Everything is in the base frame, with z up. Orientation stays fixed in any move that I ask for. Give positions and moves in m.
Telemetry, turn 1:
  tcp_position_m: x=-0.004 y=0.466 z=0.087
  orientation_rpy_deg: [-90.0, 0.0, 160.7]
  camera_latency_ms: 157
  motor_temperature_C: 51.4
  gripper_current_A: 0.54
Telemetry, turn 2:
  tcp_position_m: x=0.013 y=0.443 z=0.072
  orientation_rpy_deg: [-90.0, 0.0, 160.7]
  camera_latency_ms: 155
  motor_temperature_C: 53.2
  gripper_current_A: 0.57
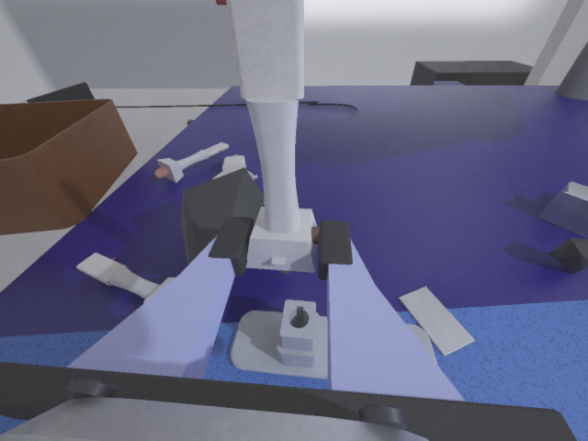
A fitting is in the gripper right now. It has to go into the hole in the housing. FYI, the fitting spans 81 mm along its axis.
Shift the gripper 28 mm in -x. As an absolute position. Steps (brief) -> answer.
Now at x=0.013 y=0.443 z=0.072
Move by x=-0.028 y=0.000 z=0.000
x: 0.013 - 0.028 = -0.015
y: 0.443 + 0.000 = 0.443
z: 0.072 + 0.000 = 0.072
So: x=-0.015 y=0.443 z=0.072
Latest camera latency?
155 ms
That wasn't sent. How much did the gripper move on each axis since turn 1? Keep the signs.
x=0.017 y=-0.023 z=-0.015
